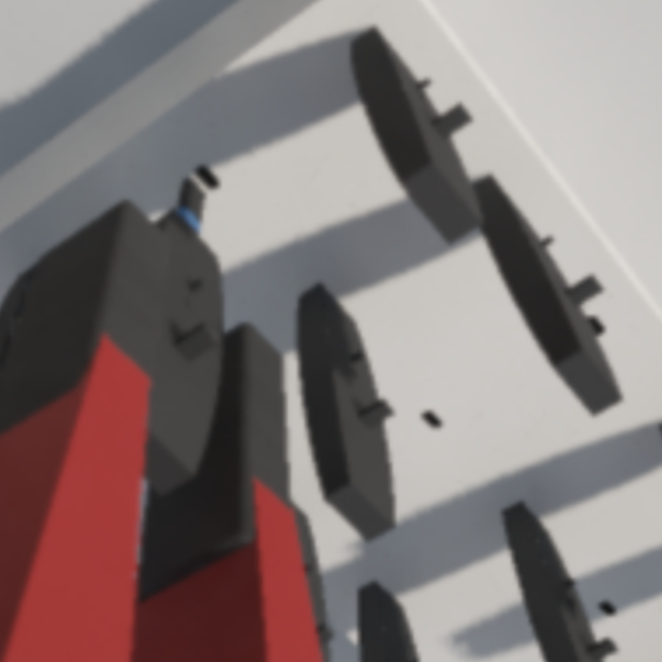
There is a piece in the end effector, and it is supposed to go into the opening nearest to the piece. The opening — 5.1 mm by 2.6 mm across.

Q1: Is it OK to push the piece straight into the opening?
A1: Not yet. Swing the piece's rear end 3° right and 4° farther from the camera, pivoting on its leading end. Move the piece 2 mm right and 2 mm closer to the camera. Then slide it straight in.
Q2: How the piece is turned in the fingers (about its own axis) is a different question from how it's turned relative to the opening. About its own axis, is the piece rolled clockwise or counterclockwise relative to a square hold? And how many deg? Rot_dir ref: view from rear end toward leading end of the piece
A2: Unclear from this view: somewhere between 17° clockwise and 14° counterclockwise. I'd look again from closer, or from another side.
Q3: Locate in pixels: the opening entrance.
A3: (207, 178)
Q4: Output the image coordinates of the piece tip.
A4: (193, 189)
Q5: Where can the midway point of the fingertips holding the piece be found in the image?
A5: (165, 309)
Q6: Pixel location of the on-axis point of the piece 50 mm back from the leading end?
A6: (150, 426)
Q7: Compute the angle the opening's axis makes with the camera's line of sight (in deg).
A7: 31°
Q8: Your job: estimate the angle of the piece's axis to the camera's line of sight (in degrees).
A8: 28°
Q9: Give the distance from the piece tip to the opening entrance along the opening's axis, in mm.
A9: 0 mm
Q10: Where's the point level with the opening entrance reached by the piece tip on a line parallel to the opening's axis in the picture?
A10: (194, 187)
